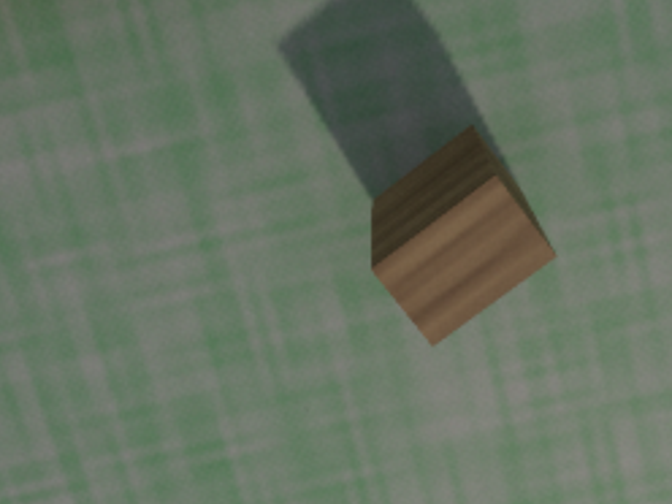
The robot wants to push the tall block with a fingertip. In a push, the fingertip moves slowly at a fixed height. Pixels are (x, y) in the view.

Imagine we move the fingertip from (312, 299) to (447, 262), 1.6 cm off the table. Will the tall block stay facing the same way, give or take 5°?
No
